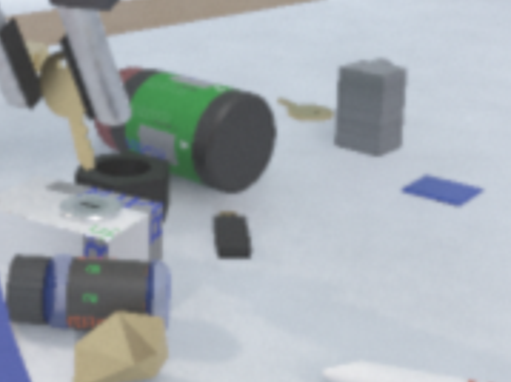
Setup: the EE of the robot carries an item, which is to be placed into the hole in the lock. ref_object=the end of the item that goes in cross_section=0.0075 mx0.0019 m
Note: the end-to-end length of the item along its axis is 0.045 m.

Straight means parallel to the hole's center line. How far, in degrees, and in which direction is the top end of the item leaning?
13° to the left
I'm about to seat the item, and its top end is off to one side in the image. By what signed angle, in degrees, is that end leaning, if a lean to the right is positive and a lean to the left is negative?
-13°
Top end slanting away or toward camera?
away
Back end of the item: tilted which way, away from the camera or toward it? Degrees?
Away from the camera, 17°
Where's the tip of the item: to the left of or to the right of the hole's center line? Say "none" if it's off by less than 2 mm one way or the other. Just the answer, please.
none
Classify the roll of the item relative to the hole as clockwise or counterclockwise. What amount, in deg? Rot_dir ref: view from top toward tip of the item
Hard to tell from this view: probably between 44 deg clockwise and 21 deg counterclockwise. A closer look or another angle would help.
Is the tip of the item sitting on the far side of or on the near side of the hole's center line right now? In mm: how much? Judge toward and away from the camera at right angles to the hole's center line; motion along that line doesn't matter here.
Can't tell exactly from this view: somewhere between 5.0 mm to the near side and 7.0 mm to the far side. A closer look or another angle would help.
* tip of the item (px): (90, 168)
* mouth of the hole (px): (89, 205)
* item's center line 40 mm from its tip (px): (63, 63)
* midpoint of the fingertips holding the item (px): (66, 107)
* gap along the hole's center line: 14.4 mm
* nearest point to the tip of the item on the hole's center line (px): (89, 168)
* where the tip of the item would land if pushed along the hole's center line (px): (90, 204)
